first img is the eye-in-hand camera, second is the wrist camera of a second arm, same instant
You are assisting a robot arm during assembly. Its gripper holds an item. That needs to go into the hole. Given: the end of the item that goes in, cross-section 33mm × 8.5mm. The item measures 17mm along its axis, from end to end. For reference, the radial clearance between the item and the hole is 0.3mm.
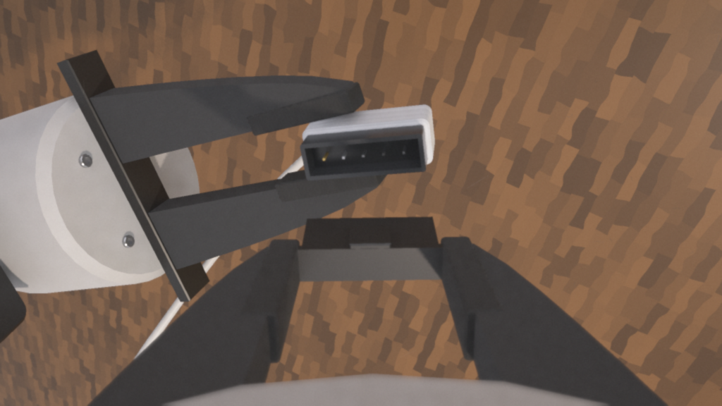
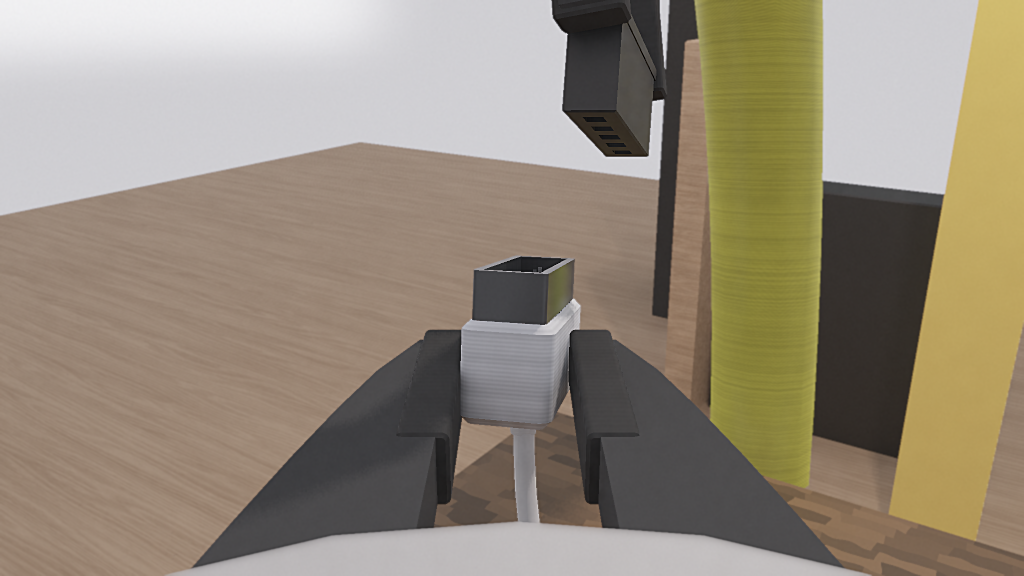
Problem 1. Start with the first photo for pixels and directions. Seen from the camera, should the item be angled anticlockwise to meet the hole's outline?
Yes
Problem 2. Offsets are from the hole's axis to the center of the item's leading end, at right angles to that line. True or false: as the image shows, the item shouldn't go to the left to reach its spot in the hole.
False
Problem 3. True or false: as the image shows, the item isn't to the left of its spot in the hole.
True
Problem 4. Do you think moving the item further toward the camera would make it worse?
No
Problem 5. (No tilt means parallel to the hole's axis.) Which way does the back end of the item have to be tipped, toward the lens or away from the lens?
Away from the lens
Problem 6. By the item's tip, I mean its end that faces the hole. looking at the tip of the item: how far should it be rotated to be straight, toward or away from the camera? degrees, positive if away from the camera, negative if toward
-3°
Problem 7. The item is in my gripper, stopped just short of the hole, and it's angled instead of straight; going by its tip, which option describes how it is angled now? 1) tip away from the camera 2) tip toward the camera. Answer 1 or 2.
1
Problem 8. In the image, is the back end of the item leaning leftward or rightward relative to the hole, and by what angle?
Rightward, 8°
